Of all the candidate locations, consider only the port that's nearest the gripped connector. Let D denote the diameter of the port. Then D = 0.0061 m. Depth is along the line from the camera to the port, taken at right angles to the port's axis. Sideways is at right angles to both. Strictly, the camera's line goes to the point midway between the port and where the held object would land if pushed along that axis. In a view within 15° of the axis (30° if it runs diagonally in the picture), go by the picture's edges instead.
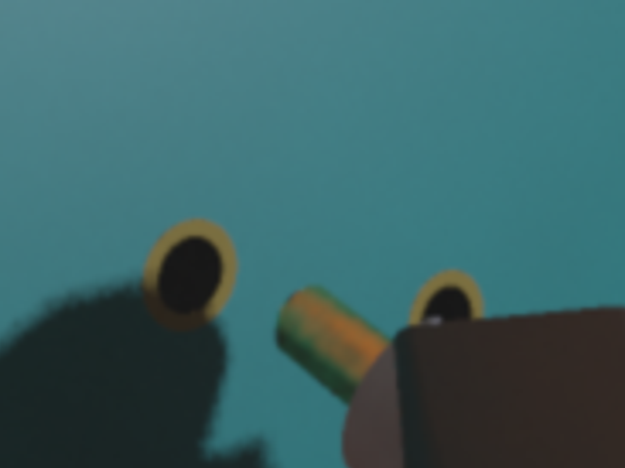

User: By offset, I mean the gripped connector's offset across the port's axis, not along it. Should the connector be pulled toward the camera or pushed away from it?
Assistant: pulled

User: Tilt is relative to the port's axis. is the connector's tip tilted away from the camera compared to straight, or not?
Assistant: no

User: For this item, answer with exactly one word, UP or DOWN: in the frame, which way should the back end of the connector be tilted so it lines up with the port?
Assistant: UP

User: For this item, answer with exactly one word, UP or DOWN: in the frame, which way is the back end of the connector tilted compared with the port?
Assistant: DOWN

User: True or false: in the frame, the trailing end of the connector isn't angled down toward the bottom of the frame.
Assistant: False
